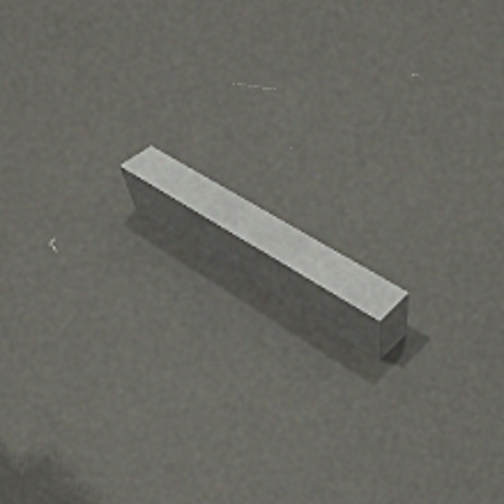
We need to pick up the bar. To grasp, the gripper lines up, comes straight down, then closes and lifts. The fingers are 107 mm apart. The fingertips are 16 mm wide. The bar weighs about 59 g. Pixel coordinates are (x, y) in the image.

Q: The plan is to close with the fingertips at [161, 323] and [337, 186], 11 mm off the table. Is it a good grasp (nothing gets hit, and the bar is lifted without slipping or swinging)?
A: Yes
